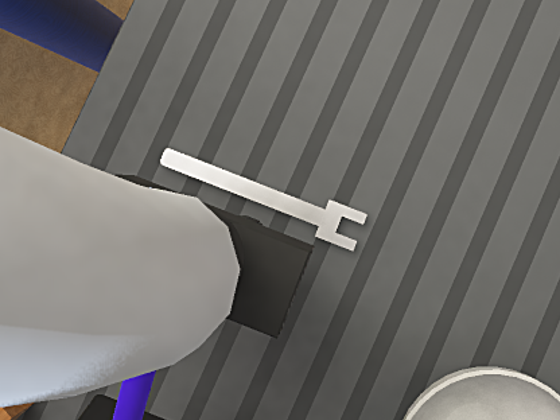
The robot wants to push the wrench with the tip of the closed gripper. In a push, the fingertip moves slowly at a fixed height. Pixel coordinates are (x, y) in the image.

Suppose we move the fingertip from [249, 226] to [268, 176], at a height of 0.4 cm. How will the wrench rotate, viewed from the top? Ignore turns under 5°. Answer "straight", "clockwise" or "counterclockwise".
clockwise
